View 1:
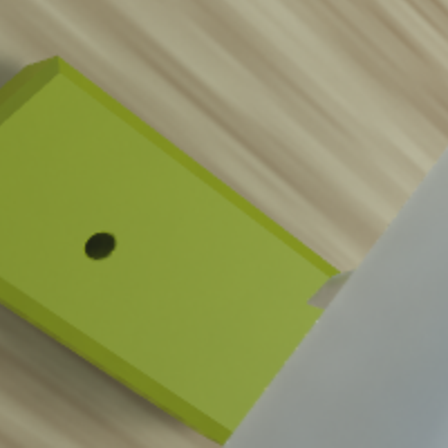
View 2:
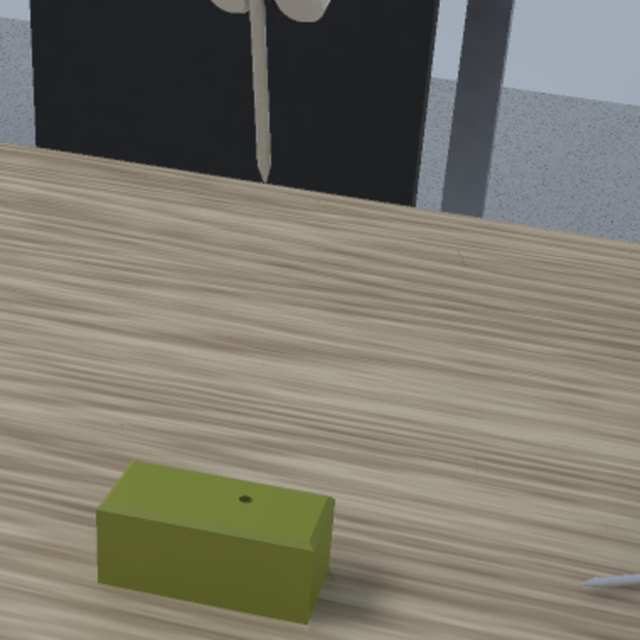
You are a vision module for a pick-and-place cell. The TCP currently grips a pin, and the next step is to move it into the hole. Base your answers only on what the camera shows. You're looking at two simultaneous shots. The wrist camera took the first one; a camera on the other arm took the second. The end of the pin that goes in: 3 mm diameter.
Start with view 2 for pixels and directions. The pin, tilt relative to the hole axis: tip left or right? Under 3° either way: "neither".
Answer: right

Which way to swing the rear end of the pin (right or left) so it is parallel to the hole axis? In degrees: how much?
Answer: right, 5°

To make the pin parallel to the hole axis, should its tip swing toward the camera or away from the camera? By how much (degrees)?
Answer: toward, 15°

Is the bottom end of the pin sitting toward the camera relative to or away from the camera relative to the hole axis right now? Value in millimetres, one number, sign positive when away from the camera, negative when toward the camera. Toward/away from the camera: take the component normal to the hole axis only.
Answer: 1

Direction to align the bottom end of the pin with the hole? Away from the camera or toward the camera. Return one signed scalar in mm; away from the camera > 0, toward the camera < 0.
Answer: -1
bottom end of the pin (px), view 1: (309, 302)
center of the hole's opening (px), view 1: (100, 245)
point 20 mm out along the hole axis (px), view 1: (137, 253)
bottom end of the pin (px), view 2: (265, 182)
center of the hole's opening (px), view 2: (246, 499)
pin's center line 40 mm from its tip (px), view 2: (257, 8)
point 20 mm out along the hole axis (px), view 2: (249, 430)
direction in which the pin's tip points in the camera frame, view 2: [-0.01, 0.72, 0.70]
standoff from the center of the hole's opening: 83 mm
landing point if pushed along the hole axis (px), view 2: (248, 496)
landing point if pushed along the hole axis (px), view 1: (90, 252)
